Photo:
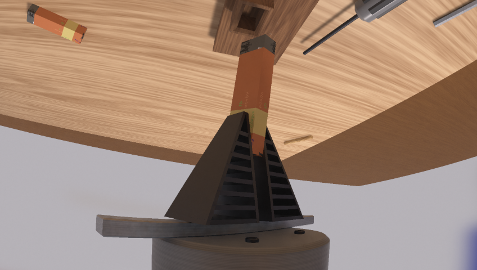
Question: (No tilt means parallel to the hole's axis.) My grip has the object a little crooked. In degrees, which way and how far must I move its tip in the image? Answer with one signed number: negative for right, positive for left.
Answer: 4°
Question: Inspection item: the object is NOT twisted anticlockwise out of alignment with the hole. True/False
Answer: True
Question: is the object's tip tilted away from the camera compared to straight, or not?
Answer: no
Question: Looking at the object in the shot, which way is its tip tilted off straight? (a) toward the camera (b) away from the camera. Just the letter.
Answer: a
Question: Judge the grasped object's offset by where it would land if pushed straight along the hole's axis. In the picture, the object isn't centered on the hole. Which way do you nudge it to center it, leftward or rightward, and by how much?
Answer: Leftward, 6 mm
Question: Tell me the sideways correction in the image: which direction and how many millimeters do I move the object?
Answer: Left, 6 mm
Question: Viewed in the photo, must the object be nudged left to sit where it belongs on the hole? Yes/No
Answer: Yes
